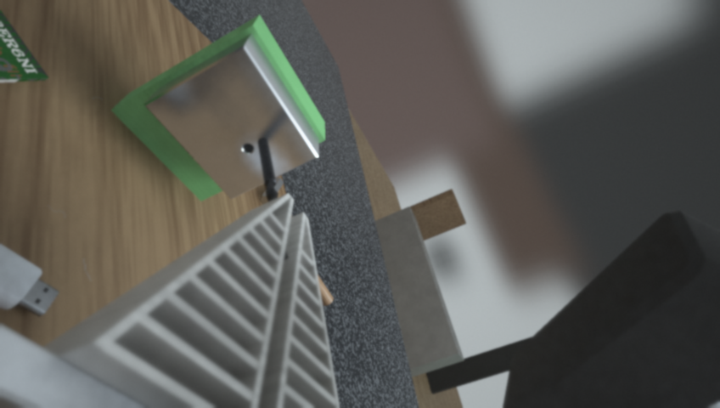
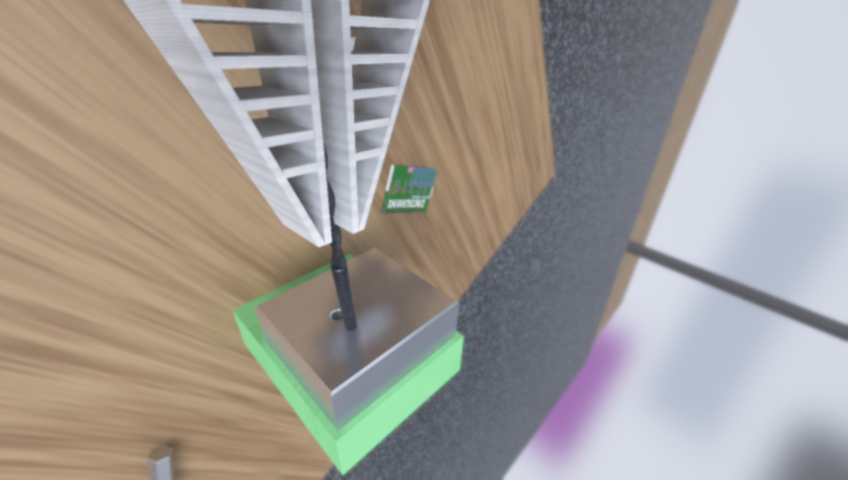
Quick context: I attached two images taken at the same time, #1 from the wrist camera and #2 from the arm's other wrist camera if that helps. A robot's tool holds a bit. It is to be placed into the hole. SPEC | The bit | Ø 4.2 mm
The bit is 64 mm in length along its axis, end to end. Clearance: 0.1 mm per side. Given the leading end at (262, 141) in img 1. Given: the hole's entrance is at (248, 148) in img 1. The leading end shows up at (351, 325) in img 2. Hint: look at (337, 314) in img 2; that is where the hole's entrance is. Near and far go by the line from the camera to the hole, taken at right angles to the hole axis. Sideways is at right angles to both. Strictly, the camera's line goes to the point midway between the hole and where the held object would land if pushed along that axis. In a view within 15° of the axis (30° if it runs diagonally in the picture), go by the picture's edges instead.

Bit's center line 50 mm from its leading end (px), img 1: (277, 224)
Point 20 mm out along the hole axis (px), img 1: (239, 175)
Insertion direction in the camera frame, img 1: [-0.08, -0.61, 0.79]
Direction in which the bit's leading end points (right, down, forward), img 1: [-0.28, -0.63, 0.73]
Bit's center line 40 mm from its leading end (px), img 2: (332, 233)
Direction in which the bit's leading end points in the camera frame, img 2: [-0.03, 0.70, 0.71]
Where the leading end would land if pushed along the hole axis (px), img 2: (351, 326)
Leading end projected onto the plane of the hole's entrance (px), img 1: (262, 141)

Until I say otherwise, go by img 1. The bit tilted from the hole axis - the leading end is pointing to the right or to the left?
Left

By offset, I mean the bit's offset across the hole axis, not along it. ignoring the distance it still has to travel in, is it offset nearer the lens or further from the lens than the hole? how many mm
nearer the lens, 5.5 mm

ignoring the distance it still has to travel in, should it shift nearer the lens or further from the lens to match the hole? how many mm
further from the lens, 5.5 mm

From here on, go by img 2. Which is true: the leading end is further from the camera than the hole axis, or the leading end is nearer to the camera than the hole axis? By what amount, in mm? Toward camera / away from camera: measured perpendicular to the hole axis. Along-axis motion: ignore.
Nearer, 6.3 mm

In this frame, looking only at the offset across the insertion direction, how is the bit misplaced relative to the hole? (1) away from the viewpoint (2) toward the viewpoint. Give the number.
2
